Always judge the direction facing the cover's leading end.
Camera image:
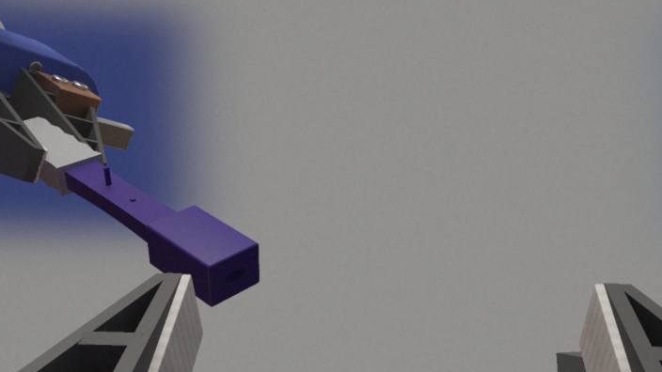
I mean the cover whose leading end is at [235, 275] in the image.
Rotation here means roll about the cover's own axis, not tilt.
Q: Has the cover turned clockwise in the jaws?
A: no

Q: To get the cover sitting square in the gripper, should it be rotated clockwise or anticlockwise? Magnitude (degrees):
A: 29.1° clockwise
